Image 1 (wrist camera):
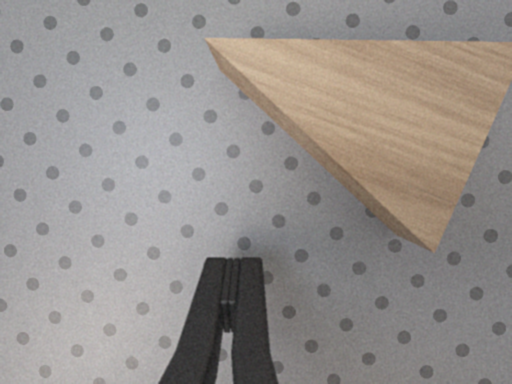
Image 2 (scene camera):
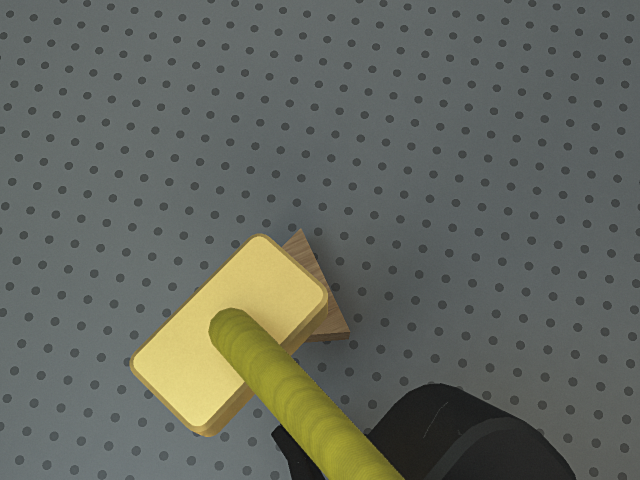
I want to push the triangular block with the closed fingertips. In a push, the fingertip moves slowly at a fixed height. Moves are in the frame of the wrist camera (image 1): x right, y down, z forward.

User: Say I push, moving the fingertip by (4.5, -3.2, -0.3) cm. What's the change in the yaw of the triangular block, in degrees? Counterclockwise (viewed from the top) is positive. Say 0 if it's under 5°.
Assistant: 36
